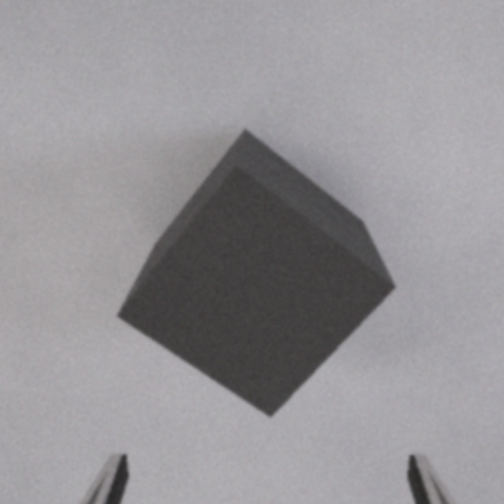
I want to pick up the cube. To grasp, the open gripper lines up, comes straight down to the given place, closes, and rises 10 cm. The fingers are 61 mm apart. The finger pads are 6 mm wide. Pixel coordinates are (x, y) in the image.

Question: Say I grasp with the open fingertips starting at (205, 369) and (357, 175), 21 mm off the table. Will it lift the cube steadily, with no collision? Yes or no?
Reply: Yes
